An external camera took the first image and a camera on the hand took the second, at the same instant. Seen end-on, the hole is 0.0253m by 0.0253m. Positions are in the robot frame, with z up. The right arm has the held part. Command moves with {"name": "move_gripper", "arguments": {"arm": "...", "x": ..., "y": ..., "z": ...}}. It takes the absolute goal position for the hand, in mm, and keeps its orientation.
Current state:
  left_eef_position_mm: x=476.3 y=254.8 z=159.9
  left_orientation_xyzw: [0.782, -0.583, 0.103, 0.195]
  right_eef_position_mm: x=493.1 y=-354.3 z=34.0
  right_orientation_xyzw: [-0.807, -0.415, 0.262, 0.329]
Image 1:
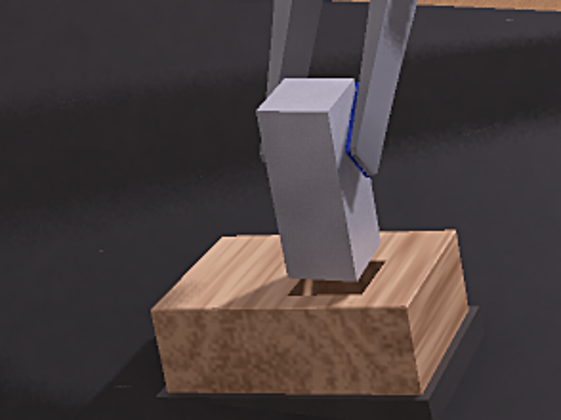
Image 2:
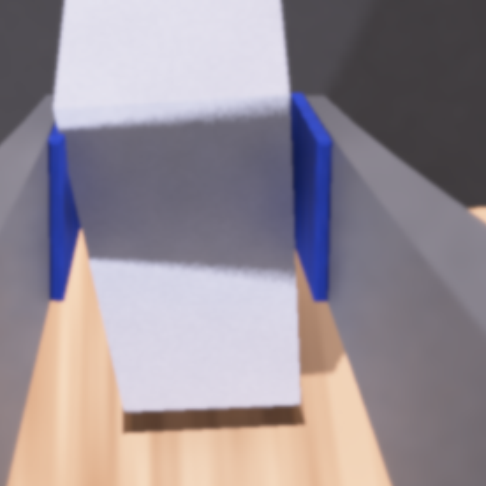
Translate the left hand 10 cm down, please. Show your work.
Now at x=476.3 y=254.8 z=159.9
Move by x=0.0 y=0.0 z=-100.0
x: 476.3 + 0.0 = 476.3
y: 254.8 + 0.0 = 254.8
z: 159.9 - 100.0 = 59.9
Final answer: {"name": "move_gripper", "arguments": {"arm": "left", "x": 476.3, "y": 254.8, "z": 59.9}}
